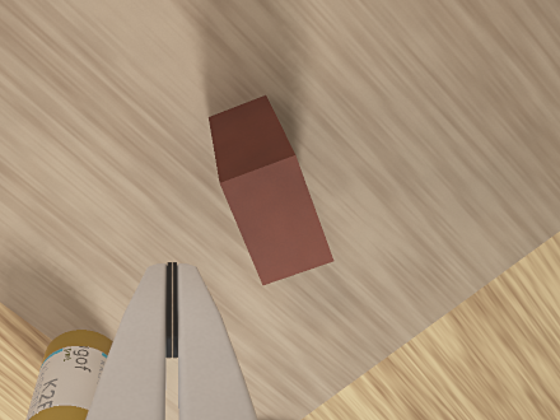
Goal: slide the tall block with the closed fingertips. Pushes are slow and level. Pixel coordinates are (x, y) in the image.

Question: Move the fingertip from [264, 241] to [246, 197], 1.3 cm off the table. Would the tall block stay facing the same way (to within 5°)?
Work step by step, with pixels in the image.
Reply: In the image, it goes mostly up.
The center of mass is at [264, 181]. Projected to the push's height, it's at [257, 158].
The push's line passes left of the center of mass.
Pushing up, left of the center of mass, turns it clockwise.
Answer: No
